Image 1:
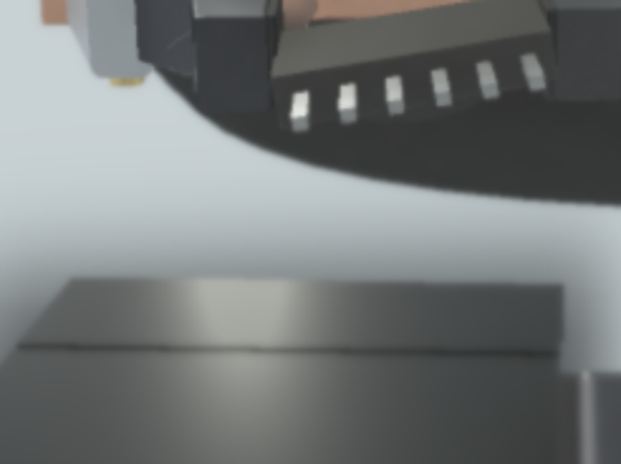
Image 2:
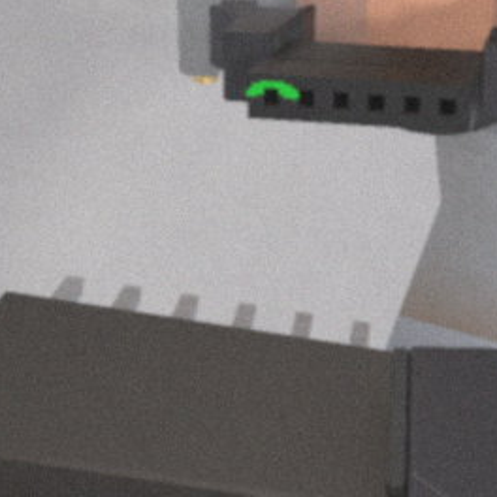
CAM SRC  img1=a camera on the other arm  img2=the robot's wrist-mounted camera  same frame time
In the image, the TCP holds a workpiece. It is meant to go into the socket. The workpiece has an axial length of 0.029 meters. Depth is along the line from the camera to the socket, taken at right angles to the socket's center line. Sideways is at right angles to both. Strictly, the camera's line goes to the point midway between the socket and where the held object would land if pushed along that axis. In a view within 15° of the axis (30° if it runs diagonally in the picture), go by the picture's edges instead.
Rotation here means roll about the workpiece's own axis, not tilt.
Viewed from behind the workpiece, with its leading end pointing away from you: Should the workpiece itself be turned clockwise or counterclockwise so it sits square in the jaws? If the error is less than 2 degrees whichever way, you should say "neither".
Counterclockwise

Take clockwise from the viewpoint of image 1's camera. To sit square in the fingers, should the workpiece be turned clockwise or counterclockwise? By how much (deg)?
Clockwise, 8 degrees

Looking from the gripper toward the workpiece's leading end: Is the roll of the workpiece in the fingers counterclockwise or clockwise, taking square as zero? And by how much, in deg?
Clockwise, 8 degrees

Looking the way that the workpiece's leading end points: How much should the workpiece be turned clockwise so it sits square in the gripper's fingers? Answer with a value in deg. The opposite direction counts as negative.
-8
